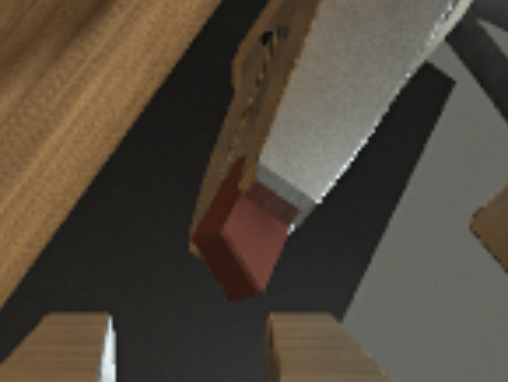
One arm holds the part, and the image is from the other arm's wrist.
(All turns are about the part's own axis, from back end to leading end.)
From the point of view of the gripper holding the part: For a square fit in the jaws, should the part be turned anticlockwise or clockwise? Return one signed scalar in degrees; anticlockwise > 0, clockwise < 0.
-28
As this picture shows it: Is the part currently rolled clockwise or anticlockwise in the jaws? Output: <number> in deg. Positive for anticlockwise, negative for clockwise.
-28
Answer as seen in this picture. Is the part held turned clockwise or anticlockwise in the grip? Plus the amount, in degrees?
clockwise, 28 degrees
